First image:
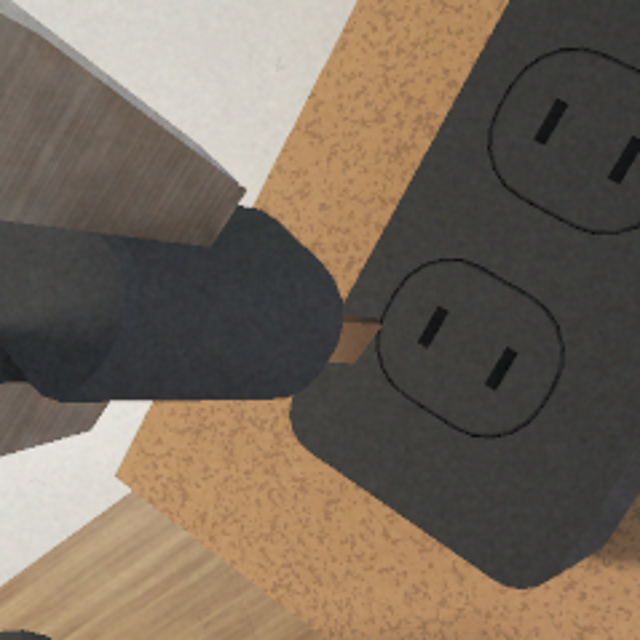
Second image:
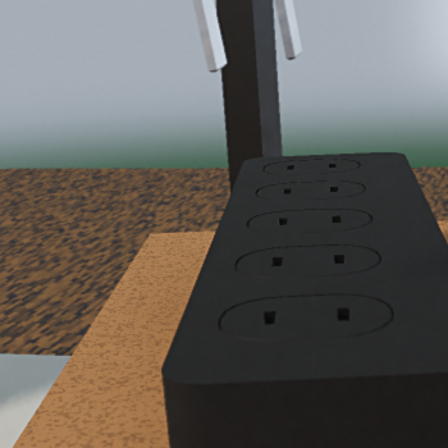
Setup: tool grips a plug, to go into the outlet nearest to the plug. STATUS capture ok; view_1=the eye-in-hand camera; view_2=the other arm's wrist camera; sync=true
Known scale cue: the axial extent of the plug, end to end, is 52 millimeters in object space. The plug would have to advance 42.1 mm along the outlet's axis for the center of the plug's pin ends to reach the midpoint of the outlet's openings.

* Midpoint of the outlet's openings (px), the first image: (466, 347)
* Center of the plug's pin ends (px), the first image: (333, 309)
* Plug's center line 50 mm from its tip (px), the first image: (58, 284)
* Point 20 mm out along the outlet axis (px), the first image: (421, 347)
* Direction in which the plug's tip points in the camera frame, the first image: [0.62, 0.00, 0.78]
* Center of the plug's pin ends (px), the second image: (256, 63)
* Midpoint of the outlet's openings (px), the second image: (306, 315)
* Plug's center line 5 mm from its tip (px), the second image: (249, 31)
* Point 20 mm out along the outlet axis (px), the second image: (299, 201)
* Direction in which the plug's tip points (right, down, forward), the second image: [0.17, 0.91, 0.37]
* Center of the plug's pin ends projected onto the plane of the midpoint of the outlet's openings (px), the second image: (272, 313)
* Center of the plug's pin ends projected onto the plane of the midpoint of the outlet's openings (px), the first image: (443, 315)
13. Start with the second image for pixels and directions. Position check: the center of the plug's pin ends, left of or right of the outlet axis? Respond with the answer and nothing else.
Left
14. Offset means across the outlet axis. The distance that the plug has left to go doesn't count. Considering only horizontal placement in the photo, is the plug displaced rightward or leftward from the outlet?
It's displaced leftward.
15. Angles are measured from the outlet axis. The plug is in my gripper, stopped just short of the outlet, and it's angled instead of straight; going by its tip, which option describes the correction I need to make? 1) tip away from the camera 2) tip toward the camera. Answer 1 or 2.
2
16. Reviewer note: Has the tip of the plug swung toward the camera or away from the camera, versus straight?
The tip has swung 2.6° away from the camera.
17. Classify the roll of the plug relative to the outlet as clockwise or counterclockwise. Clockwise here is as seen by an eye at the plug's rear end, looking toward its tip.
Clockwise
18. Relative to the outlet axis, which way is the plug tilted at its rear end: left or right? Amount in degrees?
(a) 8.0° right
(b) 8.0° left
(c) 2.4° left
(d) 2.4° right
b
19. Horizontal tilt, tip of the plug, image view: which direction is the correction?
Left
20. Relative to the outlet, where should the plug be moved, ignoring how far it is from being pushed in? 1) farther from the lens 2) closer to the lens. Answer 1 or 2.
2
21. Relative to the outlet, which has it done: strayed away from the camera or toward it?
away
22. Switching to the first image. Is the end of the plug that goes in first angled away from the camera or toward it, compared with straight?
toward
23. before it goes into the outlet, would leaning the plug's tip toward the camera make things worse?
yes
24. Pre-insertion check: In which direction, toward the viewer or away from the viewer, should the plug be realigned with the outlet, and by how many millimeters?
Toward the viewer, 3.9 mm
